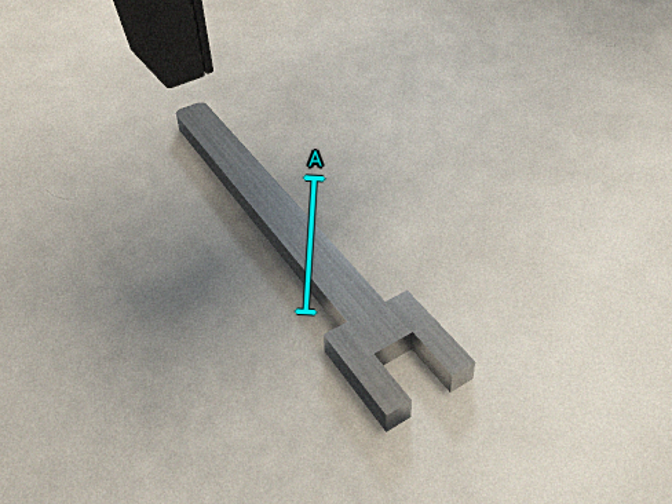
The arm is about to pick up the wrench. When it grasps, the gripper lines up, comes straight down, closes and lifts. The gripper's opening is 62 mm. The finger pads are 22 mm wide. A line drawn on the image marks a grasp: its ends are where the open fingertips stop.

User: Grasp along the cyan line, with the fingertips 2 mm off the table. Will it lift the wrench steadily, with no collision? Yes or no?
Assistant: No
